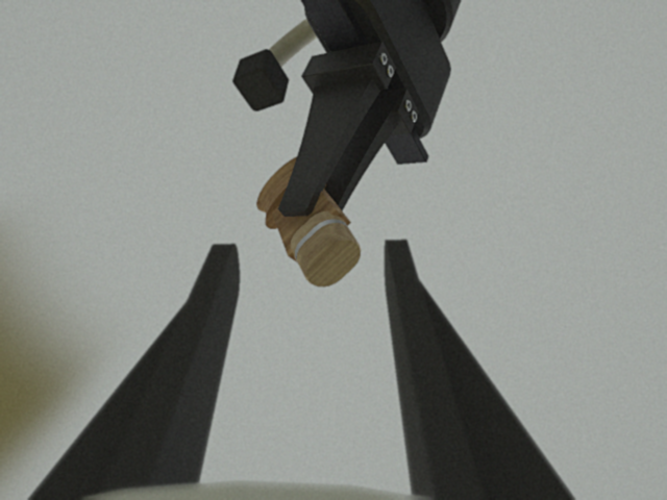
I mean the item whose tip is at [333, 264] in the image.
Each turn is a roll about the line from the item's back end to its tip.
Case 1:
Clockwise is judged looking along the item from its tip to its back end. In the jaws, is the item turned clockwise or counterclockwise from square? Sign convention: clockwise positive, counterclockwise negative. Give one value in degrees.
-11
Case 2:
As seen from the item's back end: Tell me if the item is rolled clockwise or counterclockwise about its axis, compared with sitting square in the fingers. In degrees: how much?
11 degrees clockwise
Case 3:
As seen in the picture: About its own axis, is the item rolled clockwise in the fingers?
No
